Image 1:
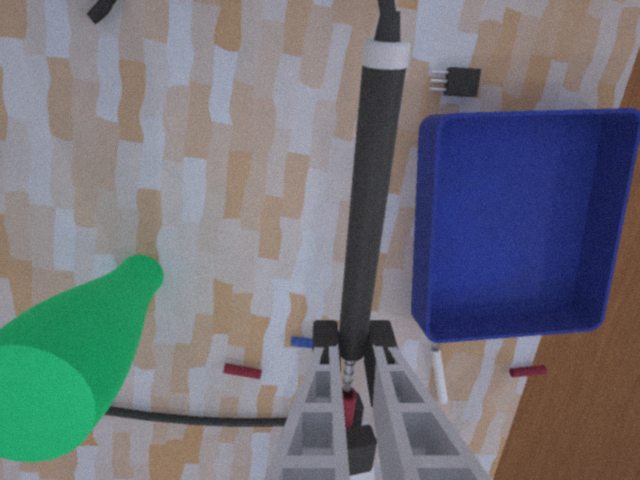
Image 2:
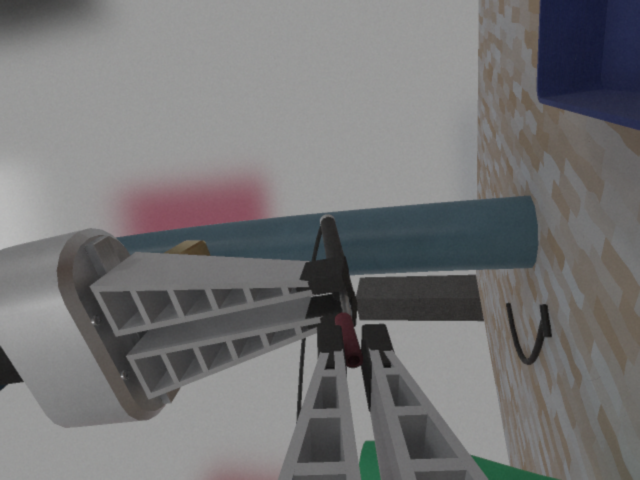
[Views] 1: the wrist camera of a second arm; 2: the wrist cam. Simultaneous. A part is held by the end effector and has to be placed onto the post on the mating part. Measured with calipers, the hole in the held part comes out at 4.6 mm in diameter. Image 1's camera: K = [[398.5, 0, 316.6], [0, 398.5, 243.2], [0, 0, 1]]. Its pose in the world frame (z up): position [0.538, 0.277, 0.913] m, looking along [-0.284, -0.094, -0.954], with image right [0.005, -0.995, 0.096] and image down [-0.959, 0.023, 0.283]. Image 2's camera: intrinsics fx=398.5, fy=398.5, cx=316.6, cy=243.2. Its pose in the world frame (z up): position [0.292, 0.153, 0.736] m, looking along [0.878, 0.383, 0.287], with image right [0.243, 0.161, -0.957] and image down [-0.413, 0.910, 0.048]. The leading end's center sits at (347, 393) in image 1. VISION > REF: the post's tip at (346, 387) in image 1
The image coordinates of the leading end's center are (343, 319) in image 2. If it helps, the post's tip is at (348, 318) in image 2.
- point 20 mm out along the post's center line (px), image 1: (343, 416)
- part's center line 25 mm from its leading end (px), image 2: (352, 355)
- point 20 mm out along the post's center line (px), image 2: (354, 346)
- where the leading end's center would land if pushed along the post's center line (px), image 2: (342, 318)
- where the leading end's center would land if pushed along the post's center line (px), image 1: (347, 393)
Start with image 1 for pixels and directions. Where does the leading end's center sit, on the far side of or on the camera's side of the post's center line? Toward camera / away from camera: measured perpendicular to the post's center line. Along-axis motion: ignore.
camera's side
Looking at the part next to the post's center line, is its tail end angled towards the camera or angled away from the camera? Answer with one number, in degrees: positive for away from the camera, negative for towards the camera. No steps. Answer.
2
